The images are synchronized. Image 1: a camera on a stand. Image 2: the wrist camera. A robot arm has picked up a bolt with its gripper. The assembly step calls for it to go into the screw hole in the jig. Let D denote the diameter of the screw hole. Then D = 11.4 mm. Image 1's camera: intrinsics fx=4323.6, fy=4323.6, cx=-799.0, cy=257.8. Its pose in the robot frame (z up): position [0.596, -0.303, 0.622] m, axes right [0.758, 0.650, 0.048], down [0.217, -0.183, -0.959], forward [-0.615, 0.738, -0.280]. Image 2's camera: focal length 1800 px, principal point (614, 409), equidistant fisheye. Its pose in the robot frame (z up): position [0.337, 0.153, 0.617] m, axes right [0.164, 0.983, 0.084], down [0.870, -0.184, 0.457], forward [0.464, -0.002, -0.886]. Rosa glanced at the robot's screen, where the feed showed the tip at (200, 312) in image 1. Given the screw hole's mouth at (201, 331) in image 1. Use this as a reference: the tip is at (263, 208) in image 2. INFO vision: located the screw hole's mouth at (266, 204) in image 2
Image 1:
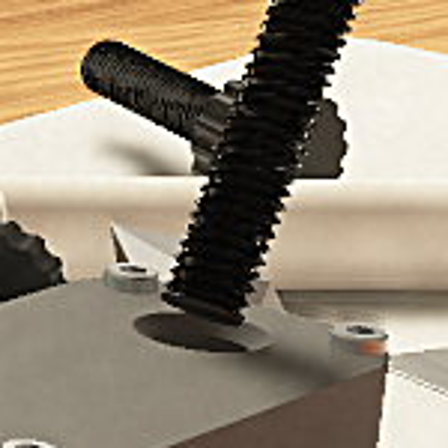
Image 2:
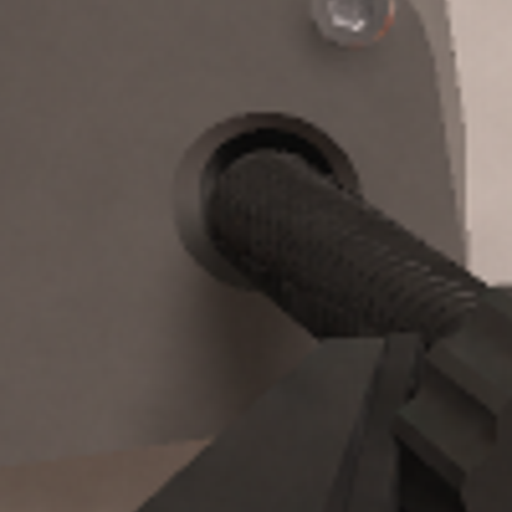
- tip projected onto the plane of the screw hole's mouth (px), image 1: (198, 330)
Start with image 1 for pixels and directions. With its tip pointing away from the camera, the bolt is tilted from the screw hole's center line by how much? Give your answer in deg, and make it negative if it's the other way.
-23
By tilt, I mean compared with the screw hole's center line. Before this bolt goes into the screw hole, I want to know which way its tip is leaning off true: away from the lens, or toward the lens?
Toward the lens
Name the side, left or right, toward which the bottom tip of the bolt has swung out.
left
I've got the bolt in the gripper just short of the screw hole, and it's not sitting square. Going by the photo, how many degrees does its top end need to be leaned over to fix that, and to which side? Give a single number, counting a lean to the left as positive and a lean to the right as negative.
13°
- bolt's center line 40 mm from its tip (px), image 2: (498, 390)
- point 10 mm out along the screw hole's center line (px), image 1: (211, 246)
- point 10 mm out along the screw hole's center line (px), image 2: (253, 252)
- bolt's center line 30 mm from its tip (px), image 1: (292, 64)
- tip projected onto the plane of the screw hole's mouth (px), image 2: (265, 198)
